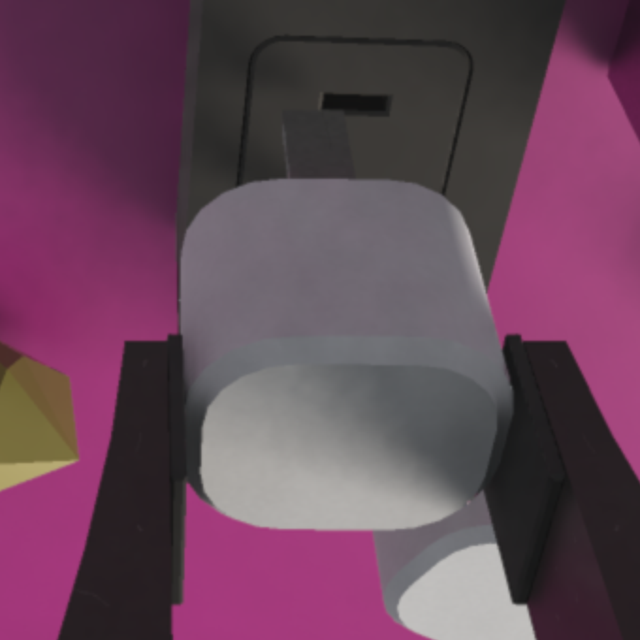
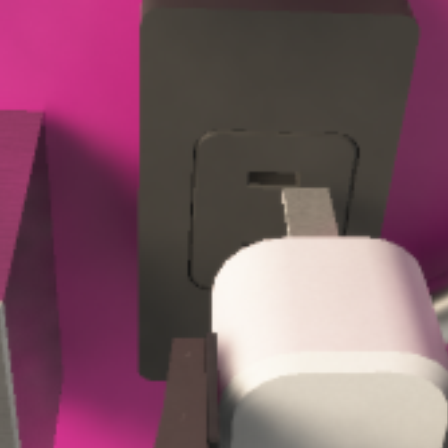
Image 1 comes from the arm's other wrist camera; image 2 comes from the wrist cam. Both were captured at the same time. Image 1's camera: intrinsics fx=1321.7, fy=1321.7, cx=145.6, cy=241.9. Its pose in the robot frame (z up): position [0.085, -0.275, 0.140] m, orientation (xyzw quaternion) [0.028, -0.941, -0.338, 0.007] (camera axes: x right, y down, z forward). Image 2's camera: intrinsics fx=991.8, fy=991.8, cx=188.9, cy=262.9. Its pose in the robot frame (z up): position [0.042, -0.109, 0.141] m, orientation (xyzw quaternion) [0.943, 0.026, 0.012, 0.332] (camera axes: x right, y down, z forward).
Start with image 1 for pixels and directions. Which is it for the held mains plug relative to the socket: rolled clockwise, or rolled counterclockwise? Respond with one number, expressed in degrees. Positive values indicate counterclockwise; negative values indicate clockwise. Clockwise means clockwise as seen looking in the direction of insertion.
+2
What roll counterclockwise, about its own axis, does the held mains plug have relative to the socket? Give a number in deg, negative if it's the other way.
+2
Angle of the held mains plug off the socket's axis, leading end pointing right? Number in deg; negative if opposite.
0
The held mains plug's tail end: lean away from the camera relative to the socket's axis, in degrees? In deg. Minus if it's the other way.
0
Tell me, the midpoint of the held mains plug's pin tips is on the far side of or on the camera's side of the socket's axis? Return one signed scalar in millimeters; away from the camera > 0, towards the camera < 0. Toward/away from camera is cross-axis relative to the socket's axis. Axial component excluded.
-1.3
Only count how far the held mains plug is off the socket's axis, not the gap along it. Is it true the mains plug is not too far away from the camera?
Yes
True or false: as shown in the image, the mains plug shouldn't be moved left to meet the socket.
True
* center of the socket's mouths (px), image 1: (346, 153)
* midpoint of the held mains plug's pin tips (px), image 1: (307, 163)
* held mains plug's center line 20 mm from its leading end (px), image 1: (324, 289)
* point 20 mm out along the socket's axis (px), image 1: (370, 275)
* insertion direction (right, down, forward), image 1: [0.01, -0.64, 0.77]
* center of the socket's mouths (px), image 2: (269, 216)
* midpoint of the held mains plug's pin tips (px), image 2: (301, 226)
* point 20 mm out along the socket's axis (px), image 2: (280, 307)
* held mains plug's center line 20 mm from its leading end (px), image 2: (317, 318)
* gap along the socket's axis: 2.1 mm
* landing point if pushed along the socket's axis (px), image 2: (300, 218)
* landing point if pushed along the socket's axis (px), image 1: (305, 151)
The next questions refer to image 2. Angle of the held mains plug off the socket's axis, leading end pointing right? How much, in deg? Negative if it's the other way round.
0
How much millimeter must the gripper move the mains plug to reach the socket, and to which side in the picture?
4.4 mm to the left
